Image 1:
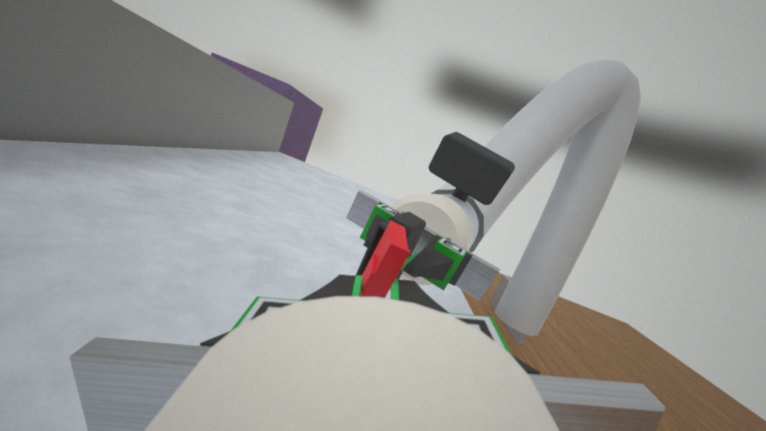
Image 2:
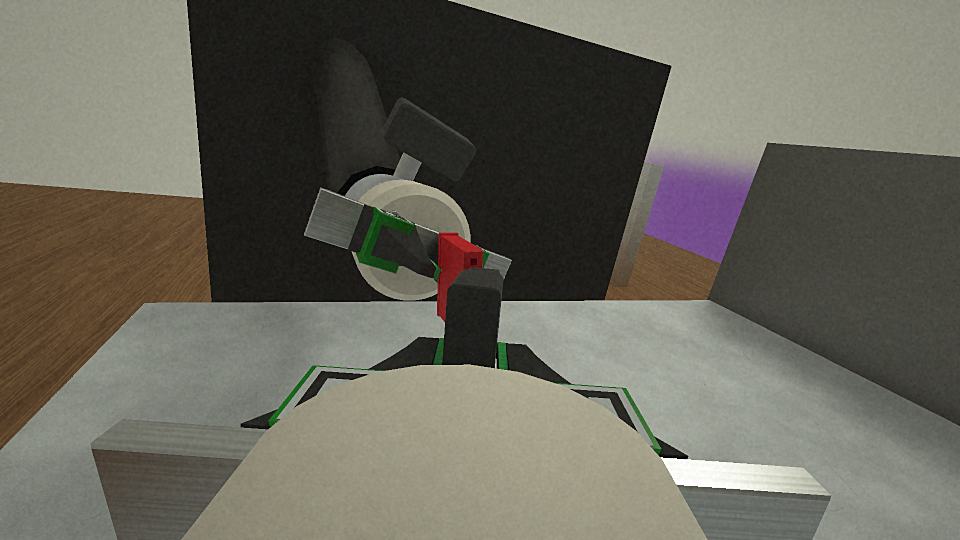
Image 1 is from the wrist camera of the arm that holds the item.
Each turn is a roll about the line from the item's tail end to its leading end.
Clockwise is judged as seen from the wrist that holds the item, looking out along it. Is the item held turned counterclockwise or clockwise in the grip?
clockwise
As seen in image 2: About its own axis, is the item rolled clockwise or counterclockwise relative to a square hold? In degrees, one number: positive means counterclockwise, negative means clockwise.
21
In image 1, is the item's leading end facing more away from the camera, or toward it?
away
